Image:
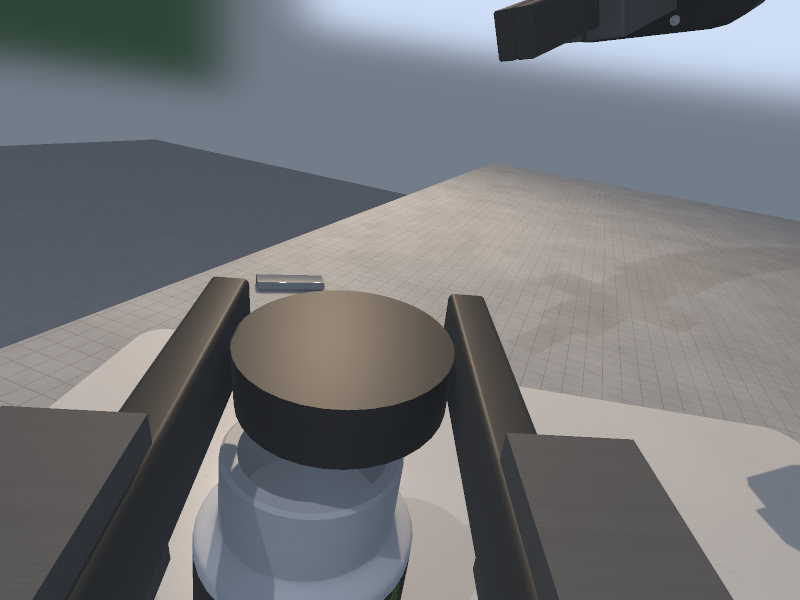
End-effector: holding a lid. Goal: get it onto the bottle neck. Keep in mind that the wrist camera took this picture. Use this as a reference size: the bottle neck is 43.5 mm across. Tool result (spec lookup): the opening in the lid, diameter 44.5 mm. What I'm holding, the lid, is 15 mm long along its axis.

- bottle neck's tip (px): (314, 446)
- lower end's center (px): (342, 393)
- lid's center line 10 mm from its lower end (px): (344, 357)
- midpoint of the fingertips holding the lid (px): (348, 321)
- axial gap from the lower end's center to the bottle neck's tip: 15 mm
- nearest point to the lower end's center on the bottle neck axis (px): (319, 393)
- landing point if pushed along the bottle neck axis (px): (336, 444)

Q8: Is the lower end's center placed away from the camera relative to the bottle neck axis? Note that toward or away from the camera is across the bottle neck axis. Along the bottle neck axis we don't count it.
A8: yes

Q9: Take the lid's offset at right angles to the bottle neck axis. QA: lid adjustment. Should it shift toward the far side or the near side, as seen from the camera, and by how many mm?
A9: Near side, 1 mm

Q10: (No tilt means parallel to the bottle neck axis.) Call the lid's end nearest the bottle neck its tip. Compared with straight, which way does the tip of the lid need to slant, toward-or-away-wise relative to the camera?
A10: Toward the camera

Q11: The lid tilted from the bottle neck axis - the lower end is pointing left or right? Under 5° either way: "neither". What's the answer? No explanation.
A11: neither

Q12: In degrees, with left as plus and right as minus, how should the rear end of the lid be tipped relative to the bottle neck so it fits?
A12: -3°
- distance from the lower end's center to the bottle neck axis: 5 mm
